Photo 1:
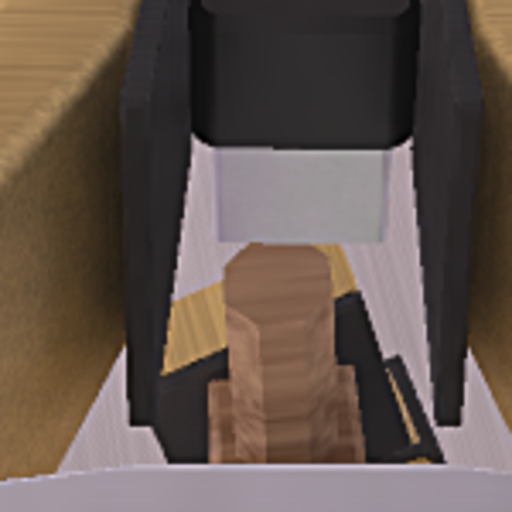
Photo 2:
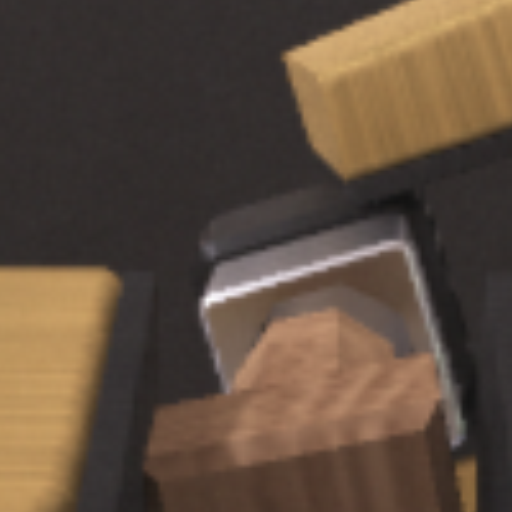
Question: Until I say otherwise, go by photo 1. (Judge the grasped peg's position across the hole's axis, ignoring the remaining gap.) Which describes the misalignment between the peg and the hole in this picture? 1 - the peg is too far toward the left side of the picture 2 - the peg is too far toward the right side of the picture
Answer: 1
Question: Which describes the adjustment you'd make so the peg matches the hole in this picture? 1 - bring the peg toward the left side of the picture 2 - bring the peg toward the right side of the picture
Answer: 2
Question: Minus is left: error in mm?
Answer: -2 mm
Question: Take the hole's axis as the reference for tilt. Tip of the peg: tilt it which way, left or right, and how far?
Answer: 2.8° to the right
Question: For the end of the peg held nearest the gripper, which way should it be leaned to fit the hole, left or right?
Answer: left
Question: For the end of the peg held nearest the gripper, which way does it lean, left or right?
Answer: right
